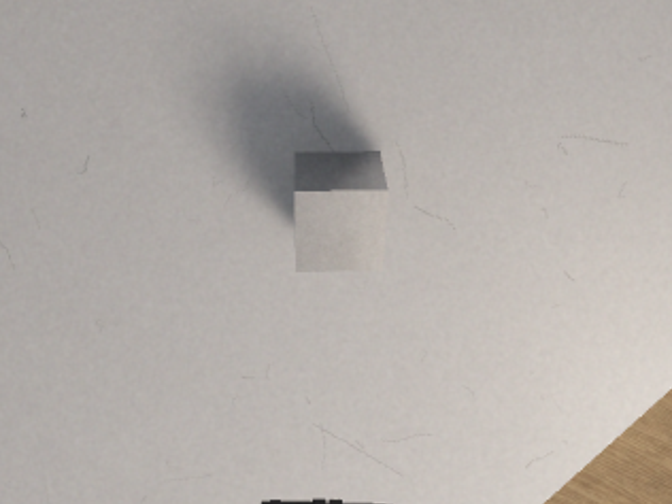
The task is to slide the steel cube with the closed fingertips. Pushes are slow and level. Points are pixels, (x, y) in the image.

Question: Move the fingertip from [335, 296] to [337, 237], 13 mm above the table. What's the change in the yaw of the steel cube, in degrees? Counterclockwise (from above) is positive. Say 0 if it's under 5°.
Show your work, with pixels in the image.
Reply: In the image, it goes mostly up.
The center of mass is at [338, 211].
The push's line passes through the center of mass.
Pushing up, through the center of mass, slides it with almost no turn.
Answer: 0
